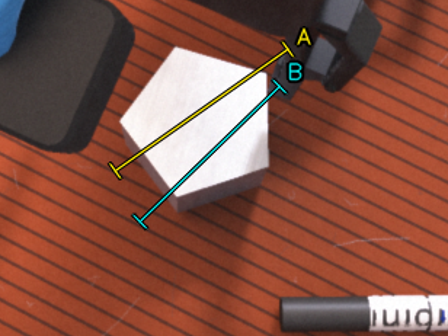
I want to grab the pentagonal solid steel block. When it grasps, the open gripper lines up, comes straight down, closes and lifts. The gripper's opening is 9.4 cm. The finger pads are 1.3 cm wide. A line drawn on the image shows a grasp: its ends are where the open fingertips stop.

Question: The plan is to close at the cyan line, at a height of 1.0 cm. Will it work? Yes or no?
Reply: Yes
